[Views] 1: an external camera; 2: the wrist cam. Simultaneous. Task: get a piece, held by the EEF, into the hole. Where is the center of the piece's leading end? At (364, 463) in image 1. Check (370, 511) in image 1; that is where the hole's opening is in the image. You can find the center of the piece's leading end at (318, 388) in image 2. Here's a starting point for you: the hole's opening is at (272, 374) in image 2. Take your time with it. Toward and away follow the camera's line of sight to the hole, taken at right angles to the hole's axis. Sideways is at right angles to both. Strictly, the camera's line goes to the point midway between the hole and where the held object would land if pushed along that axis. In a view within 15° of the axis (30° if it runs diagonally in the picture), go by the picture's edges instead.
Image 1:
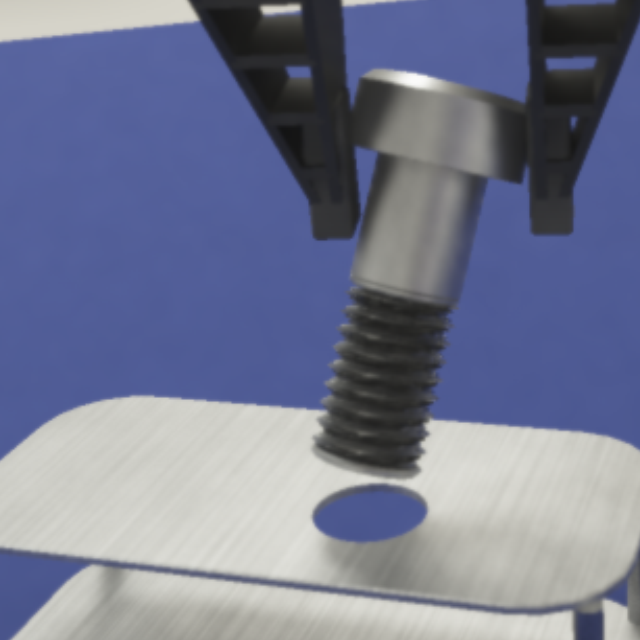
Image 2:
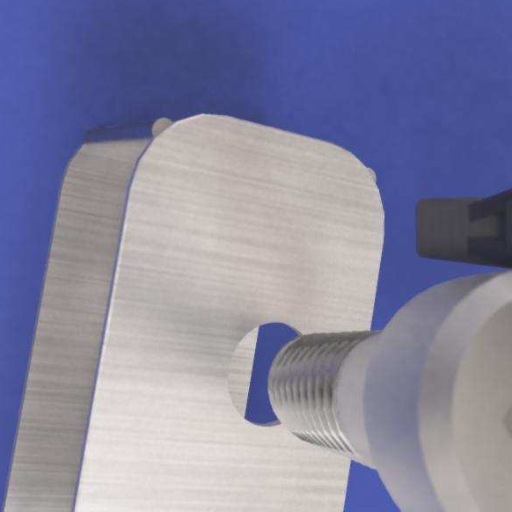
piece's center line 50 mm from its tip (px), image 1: (429, 179)
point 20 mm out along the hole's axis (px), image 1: (361, 408)
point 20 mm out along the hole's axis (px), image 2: (346, 407)
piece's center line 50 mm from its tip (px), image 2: (490, 416)
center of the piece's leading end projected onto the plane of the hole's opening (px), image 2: (281, 372)
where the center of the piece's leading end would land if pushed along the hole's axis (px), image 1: (369, 518)

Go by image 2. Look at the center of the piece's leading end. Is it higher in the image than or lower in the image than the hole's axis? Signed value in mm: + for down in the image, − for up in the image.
-1

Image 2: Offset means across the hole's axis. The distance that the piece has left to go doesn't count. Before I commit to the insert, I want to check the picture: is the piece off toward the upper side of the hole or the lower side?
It's off toward the upper side in the picture.

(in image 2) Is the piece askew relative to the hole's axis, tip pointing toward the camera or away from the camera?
away

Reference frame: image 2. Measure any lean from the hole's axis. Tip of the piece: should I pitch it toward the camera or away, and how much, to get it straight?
Toward, 23°

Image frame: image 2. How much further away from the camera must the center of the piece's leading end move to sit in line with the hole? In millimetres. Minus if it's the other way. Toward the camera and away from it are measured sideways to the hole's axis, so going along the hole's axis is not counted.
-2

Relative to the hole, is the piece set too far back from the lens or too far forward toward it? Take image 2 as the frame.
Too far back from the lens, 2 mm.

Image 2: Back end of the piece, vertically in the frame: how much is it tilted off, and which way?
5°, up

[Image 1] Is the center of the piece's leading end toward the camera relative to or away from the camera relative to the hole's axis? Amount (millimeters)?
toward, 2 mm

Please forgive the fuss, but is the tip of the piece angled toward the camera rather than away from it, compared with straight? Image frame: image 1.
Yes
